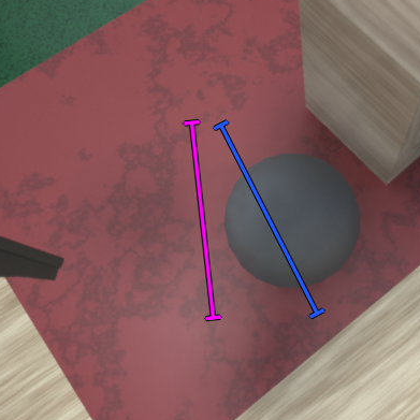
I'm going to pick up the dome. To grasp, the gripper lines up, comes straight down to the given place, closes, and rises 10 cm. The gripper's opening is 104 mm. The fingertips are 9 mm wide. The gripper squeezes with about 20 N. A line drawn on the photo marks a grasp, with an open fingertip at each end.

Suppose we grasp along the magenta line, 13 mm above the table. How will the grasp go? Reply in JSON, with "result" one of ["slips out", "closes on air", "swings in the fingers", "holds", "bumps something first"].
{"result": "closes on air"}
